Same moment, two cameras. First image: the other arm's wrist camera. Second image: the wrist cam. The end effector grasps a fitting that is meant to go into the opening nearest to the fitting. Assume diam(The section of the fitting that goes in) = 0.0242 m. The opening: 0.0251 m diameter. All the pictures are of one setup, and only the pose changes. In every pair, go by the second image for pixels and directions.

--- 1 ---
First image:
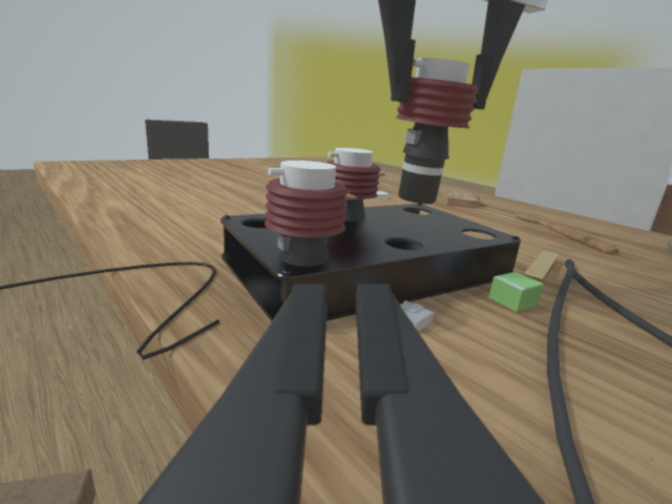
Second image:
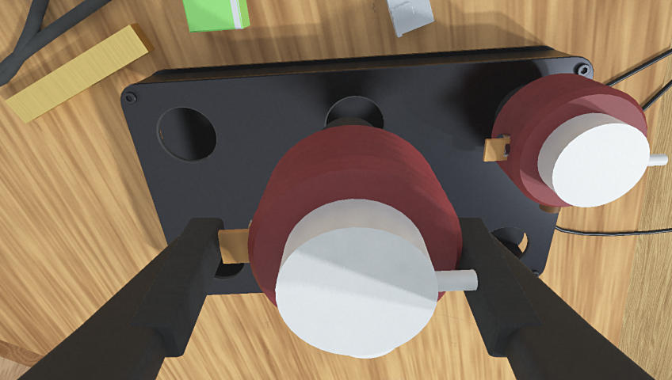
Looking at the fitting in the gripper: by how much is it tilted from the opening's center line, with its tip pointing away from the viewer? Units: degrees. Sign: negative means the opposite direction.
3

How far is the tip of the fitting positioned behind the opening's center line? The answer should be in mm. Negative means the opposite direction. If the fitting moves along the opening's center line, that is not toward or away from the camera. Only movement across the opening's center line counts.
-2.3

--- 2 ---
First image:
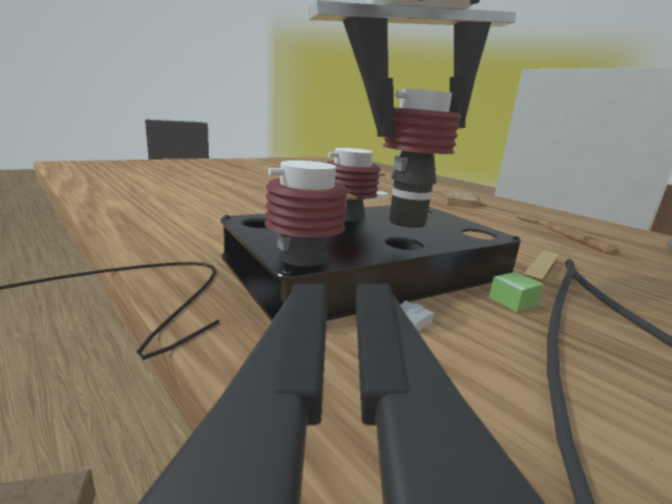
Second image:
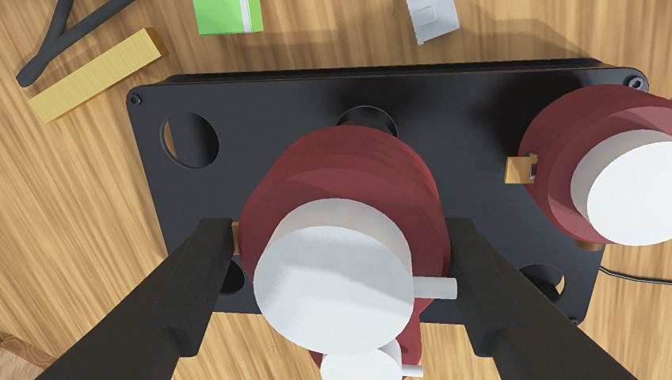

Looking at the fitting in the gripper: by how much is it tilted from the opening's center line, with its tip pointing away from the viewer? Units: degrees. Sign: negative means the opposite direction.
0

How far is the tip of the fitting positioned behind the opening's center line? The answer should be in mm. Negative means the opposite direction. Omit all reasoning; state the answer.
-0.4

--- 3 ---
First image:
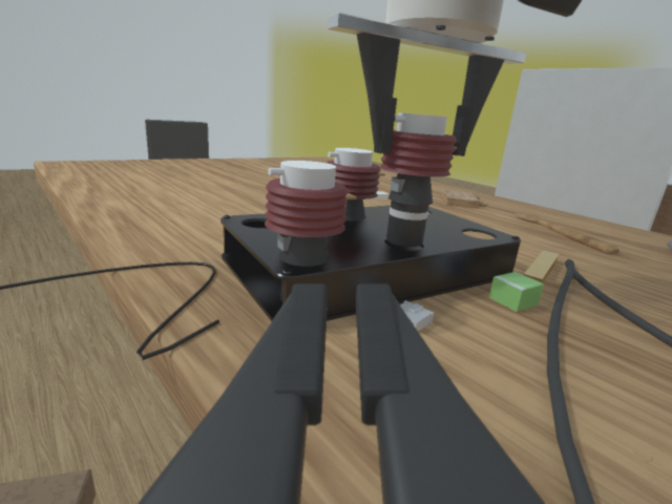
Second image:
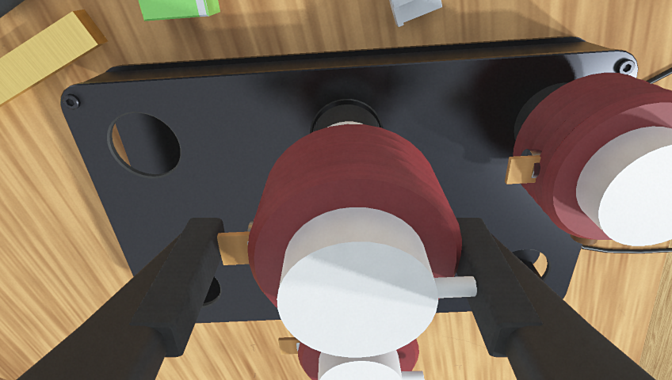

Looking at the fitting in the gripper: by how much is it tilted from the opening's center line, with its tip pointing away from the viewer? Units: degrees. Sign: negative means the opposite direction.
0

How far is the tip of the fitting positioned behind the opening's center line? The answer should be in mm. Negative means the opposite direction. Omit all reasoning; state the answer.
0.0

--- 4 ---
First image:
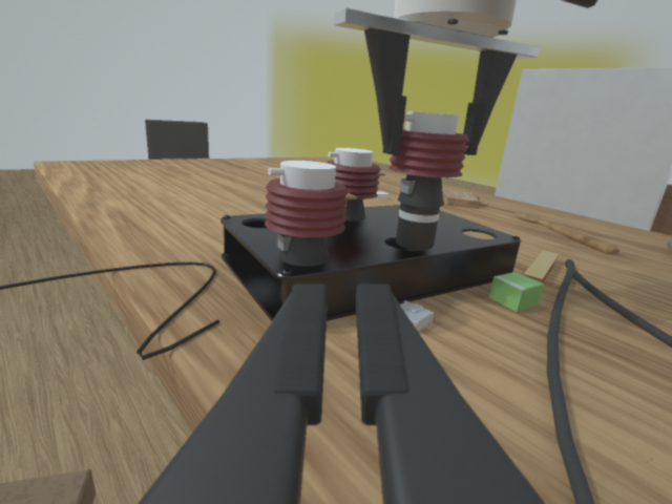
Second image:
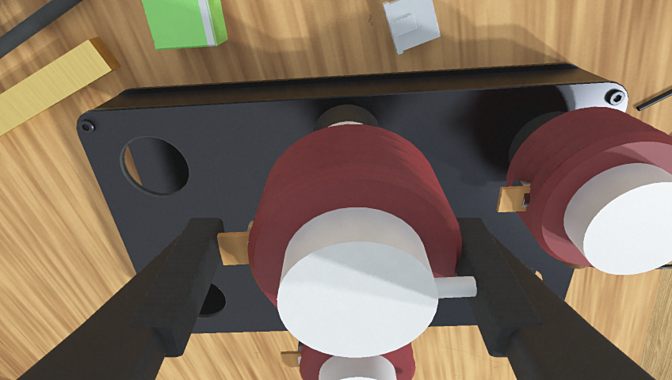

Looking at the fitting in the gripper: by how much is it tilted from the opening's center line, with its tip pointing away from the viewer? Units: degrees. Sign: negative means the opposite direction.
0

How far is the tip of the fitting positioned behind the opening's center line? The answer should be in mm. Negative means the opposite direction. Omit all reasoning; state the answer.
-9.9
